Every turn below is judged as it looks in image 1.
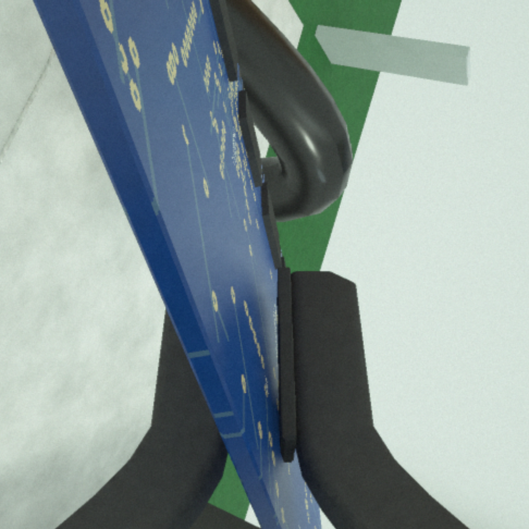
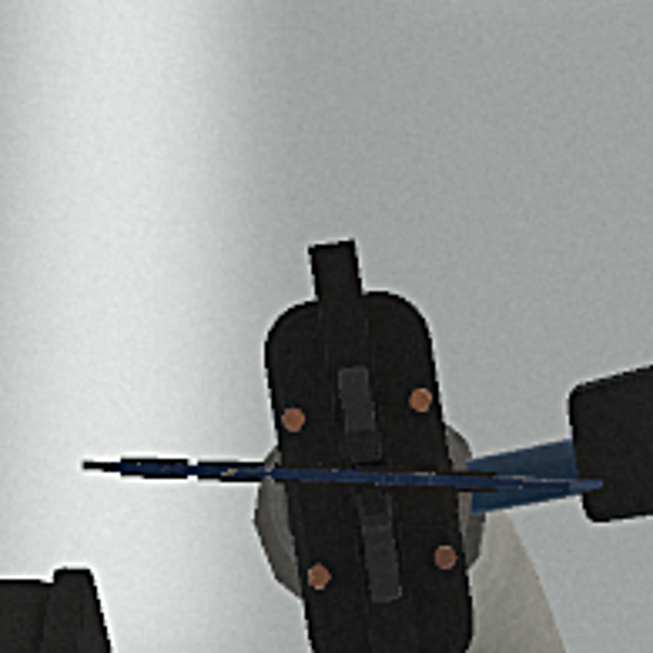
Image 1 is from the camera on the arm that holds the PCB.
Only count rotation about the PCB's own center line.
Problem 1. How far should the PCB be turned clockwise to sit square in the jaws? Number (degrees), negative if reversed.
+12
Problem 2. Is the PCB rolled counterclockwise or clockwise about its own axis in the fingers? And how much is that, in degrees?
12 deg counterclockwise
